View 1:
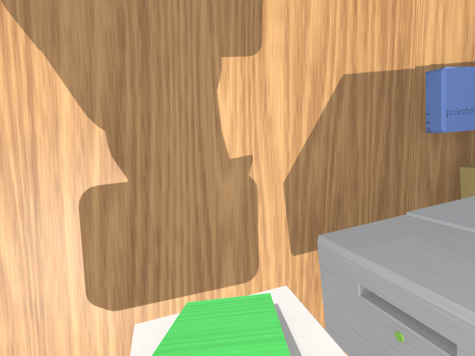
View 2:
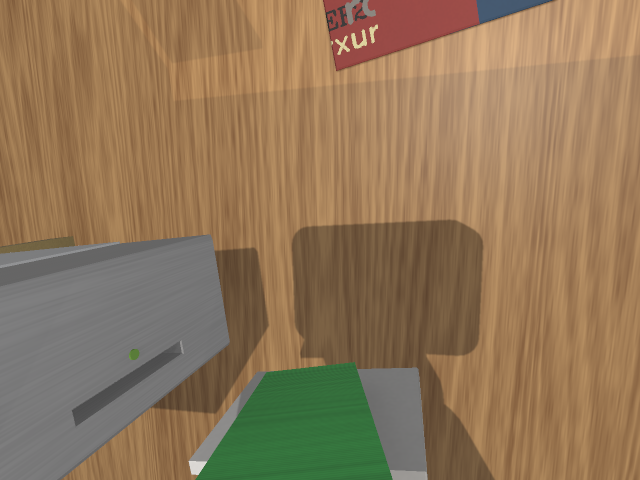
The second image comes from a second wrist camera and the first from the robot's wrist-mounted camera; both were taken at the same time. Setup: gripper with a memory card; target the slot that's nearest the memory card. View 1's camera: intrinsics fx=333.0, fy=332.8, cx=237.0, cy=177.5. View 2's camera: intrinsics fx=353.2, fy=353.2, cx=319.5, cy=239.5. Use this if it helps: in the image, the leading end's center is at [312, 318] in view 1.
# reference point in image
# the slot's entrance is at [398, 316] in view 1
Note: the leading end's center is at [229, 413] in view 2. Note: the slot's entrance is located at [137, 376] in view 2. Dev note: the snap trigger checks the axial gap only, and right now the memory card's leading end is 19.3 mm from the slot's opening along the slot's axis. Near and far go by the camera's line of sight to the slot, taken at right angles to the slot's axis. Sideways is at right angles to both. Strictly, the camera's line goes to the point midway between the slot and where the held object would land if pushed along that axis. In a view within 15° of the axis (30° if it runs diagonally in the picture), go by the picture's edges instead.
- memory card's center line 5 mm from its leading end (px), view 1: [286, 325]
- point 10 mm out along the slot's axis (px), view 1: [356, 330]
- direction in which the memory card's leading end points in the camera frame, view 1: [0.96, -0.18, 0.20]
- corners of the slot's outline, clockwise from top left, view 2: [73, 410], [180, 341], [182, 353], [77, 426]
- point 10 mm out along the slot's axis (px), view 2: [181, 379]
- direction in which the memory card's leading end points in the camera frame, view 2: [-0.96, 0.11, 0.25]
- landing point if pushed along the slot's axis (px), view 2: [141, 405]
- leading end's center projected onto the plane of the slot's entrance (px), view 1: [399, 291]
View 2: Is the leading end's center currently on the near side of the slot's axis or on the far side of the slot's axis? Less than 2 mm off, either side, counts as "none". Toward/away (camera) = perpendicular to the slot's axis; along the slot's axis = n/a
far side
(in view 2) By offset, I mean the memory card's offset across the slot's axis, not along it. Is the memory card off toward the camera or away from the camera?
away from the camera
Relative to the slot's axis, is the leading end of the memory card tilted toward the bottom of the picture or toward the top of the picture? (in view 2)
down
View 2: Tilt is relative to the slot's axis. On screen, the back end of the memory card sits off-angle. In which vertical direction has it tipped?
Up
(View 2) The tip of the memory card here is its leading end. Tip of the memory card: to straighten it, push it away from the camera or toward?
Away
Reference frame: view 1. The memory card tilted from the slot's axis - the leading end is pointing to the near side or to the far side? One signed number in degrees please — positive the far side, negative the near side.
-4.4
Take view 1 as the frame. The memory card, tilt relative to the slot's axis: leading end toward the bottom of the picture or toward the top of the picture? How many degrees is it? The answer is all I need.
1.7° down
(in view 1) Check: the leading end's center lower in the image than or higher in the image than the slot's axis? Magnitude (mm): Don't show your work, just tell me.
4.2 mm higher
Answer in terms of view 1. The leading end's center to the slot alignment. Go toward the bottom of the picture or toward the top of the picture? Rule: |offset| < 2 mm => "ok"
down
